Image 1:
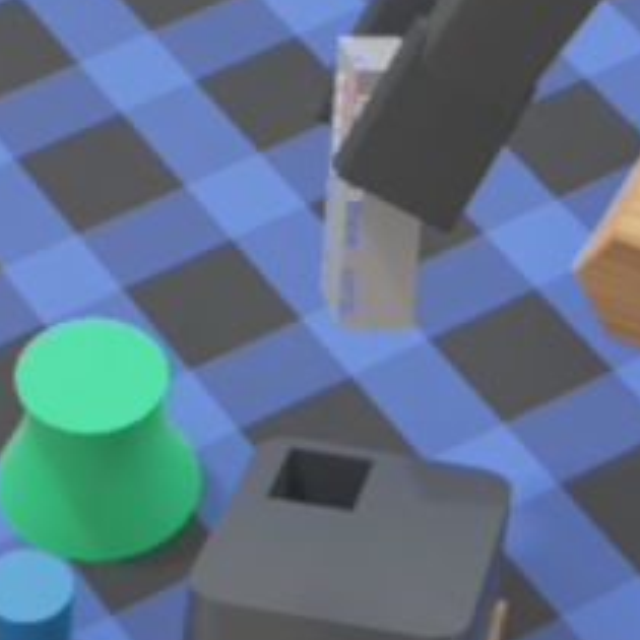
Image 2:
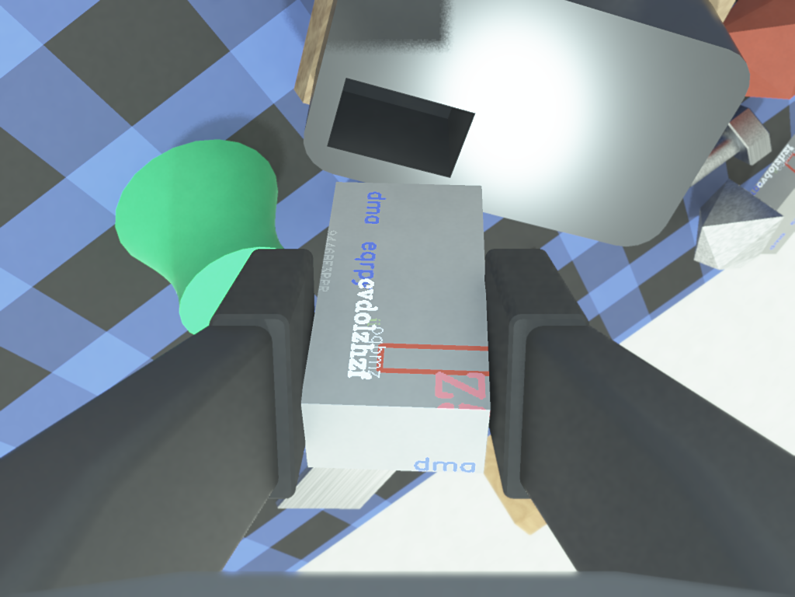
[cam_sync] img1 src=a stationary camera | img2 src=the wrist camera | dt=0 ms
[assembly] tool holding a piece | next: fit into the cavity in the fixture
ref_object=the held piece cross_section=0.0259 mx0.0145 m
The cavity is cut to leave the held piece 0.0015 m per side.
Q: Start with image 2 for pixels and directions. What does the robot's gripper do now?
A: Twist the piece 16° clockwise, as seen from its tail end. Move the piece 2.1 mm to the left and 4.5 mm further from the camera. Then guide it straight in.
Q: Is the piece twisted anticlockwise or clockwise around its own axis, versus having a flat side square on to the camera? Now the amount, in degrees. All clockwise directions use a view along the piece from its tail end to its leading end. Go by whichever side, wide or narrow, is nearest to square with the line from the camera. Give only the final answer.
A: anticlockwise, 2°
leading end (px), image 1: (365,307)
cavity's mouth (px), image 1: (321,478)
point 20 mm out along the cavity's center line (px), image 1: (331,385)
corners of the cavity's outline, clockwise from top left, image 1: (290,447), (374,460), (353,511), (265,497)
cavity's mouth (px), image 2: (400,129)
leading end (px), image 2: (408,215)
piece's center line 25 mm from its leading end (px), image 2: (402,311)
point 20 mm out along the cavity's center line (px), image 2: (398,181)
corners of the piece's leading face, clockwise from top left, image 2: (336,181), (481,185), (477,248), (339,244)
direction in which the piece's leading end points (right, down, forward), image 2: [0.04, -0.69, 0.73]
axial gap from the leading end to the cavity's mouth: 37.6 mm
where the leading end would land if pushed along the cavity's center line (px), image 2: (410,111)
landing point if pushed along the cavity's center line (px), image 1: (344,483)
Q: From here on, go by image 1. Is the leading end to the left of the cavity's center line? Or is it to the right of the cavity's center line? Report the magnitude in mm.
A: right, 4.8 mm
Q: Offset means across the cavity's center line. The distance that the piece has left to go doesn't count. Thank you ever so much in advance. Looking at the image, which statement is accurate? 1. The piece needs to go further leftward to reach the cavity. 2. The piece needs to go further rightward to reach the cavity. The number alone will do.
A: 1
